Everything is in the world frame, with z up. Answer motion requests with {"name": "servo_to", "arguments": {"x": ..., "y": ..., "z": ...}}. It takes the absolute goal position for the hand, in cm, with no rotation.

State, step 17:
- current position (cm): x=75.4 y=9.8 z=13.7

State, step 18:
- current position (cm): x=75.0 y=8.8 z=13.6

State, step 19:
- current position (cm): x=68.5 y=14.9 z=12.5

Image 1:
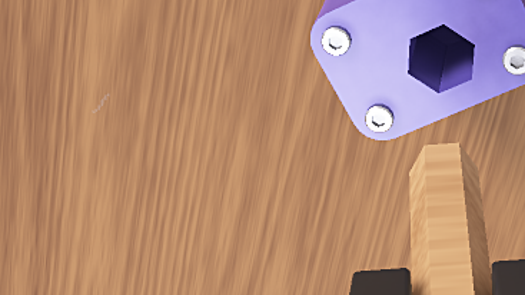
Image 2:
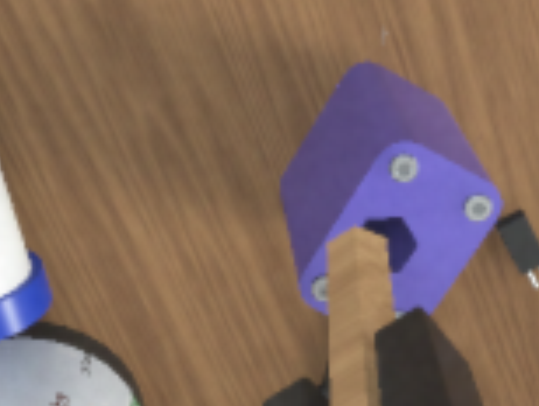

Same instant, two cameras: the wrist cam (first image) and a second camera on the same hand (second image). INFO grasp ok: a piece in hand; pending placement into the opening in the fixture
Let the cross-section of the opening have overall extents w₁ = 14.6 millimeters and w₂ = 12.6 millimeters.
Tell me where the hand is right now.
x=68.5 y=14.9 z=12.5
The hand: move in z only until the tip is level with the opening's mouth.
{"name": "servo_to", "arguments": {"x": 68.5, "y": 14.9, "z": 10.2}}
